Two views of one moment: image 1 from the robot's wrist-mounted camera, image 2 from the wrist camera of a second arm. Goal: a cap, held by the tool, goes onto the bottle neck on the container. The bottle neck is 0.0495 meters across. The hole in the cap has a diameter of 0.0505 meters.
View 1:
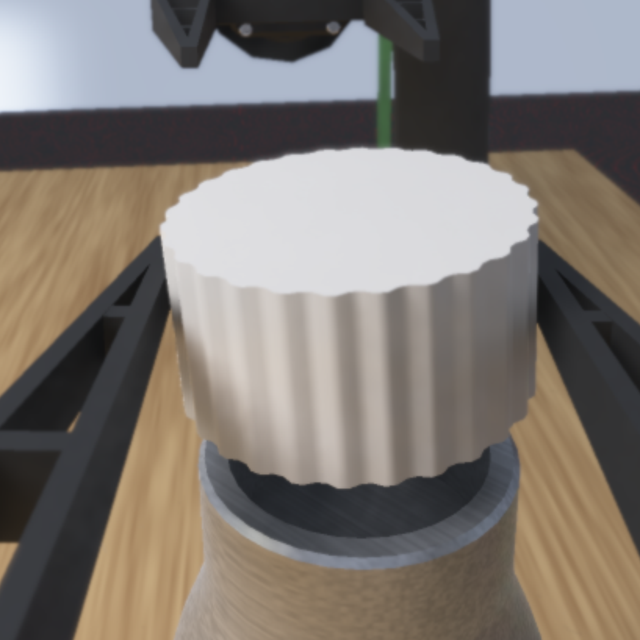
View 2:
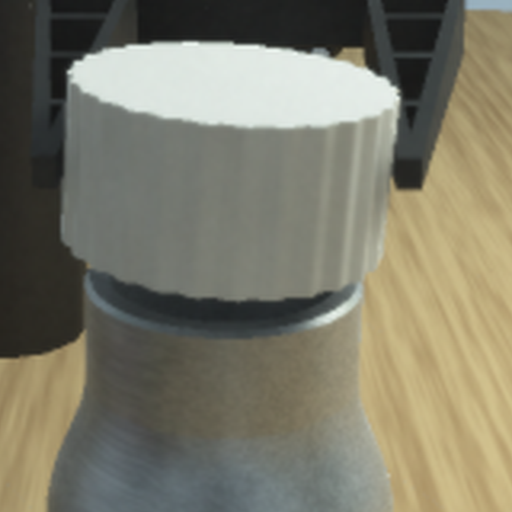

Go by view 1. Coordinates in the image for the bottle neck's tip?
(358,442)

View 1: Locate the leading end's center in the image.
(357,369)

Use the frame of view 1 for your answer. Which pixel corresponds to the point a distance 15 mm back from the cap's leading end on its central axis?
(351,284)

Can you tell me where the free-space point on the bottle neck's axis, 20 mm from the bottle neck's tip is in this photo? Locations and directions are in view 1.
(358,329)

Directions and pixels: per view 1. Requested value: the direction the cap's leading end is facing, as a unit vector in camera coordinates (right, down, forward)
[0.07, 0.95, 0.31]

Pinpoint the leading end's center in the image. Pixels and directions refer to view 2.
(221,236)

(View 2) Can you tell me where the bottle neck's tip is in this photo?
(223,274)

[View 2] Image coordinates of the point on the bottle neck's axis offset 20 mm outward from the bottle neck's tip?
(225,167)

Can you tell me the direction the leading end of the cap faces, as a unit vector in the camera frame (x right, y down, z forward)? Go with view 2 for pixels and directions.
[-0.07, 0.96, 0.26]

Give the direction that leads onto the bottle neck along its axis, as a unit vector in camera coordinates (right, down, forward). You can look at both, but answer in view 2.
[-0.01, 0.96, 0.26]

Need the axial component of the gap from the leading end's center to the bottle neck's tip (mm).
9.4

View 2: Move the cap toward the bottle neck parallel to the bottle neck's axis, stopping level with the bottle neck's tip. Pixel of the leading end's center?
(221,287)

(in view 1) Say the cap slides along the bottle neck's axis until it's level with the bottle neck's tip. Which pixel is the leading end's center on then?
(356,420)

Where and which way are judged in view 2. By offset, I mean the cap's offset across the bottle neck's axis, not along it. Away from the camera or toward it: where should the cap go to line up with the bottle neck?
Away from it

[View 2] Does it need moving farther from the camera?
Yes.

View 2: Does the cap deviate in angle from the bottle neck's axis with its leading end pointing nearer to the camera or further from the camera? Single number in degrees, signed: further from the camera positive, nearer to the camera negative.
0

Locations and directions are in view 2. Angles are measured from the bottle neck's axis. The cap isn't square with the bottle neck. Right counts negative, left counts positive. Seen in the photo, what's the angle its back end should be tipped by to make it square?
3°

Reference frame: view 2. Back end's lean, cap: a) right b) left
a

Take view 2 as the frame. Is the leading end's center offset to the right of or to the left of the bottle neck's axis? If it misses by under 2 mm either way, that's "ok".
ok

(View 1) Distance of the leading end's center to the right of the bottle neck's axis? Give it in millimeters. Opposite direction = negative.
-0.2

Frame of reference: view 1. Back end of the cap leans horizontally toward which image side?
Left
